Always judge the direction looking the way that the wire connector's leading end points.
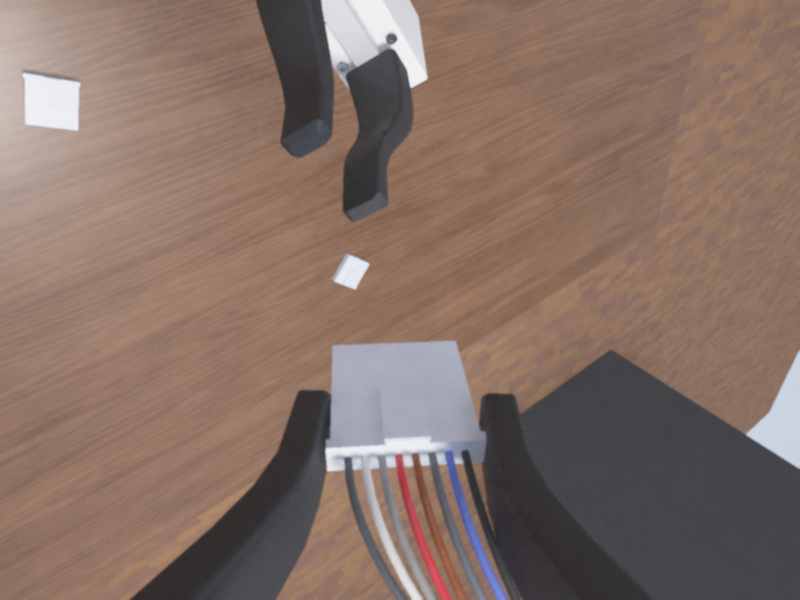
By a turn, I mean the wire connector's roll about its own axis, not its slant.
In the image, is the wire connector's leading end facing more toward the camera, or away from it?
Away
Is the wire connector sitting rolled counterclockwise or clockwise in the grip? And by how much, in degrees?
1.6° clockwise
